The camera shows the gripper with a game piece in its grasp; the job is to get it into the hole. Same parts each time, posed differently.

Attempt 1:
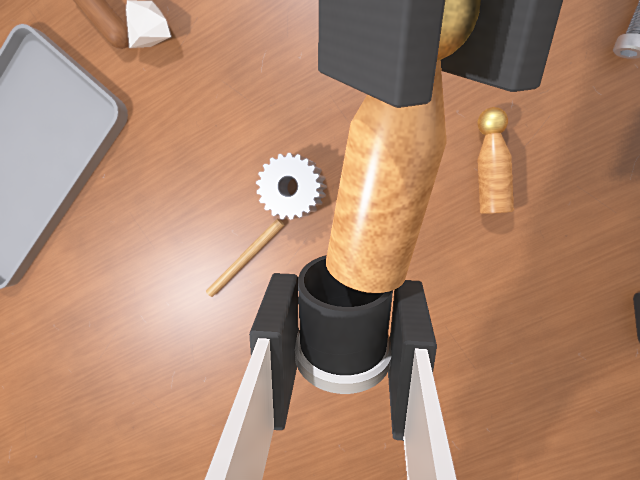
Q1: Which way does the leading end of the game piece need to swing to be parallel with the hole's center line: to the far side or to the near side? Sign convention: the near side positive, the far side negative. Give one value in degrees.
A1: -1.7
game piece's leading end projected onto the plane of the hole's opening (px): [364, 274]

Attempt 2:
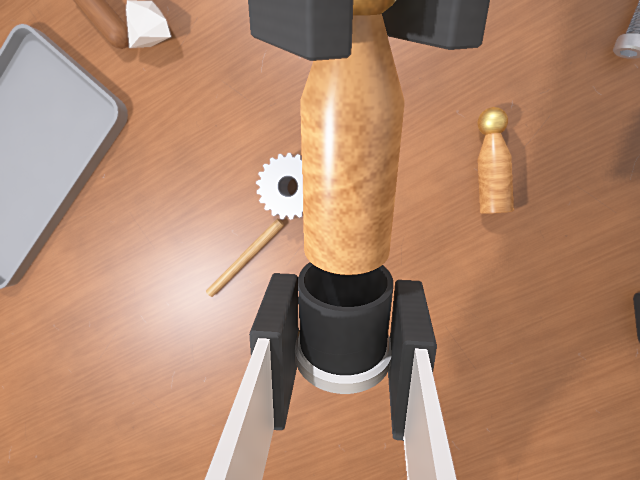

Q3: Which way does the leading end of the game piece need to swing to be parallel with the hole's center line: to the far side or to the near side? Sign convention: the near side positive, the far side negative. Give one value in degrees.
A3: 0.0
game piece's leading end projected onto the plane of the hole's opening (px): [345, 279]

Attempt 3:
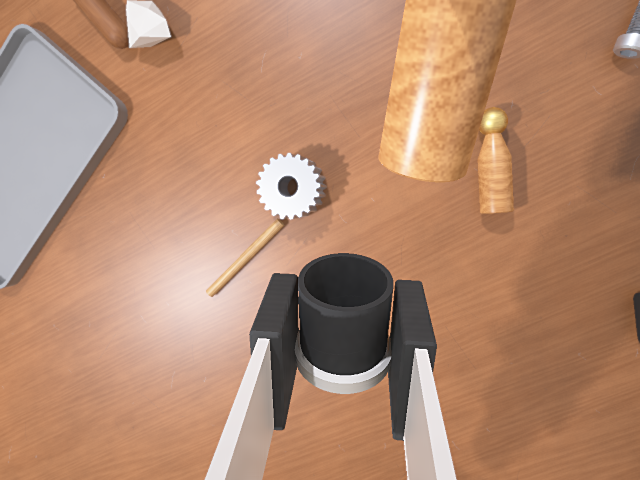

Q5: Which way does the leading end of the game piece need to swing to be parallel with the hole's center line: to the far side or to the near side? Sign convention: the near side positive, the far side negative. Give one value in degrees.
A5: -2.4
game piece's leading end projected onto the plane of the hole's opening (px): [408, 261]

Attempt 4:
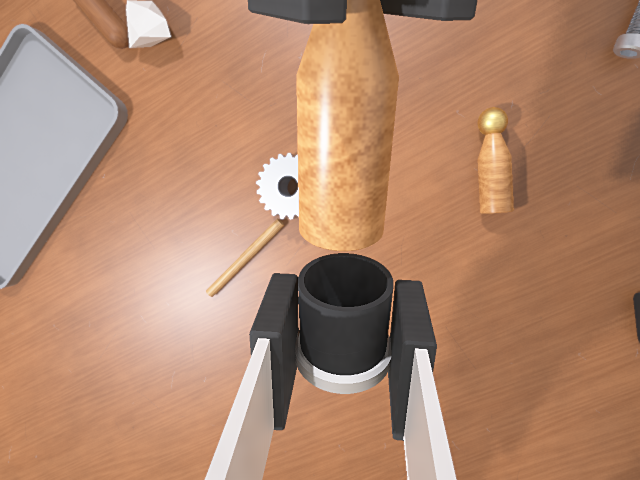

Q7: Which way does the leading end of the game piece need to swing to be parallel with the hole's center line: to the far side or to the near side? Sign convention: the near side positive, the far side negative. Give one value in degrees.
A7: -1.1
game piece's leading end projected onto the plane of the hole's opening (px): [339, 271]

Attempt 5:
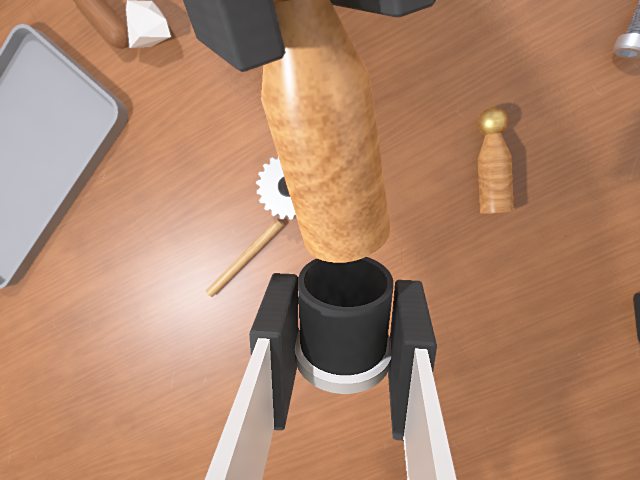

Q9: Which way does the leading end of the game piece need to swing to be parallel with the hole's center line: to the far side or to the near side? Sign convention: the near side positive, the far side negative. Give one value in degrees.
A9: 7.5
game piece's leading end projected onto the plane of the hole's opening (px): [345, 279]

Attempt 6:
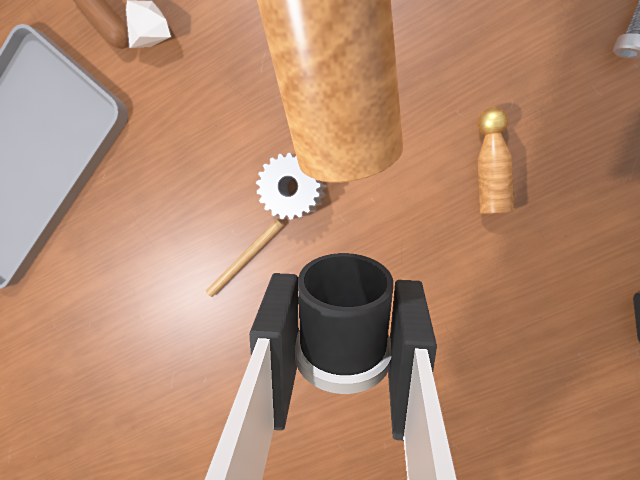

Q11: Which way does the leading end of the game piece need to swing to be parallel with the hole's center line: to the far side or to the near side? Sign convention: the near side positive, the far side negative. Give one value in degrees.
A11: 6.2
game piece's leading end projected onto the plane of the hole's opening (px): [345, 296]

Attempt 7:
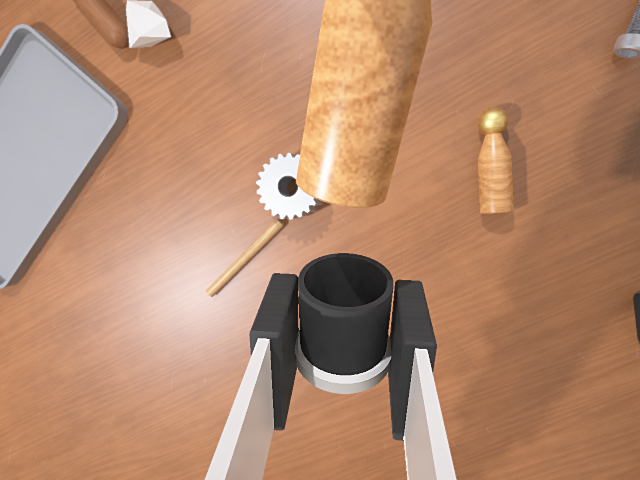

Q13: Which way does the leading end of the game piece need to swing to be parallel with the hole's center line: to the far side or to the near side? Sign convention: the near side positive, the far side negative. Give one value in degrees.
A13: -6.2
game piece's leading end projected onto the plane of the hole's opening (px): [338, 277]

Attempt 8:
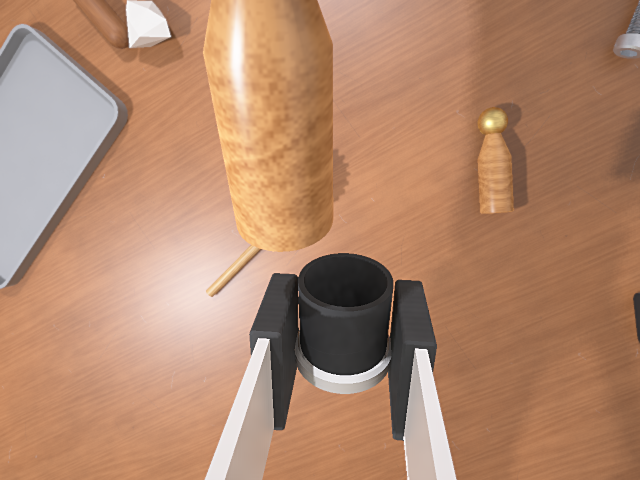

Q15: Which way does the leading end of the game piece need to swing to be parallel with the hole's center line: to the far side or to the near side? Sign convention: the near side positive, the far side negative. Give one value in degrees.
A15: 9.4
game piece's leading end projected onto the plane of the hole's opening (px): [289, 296]
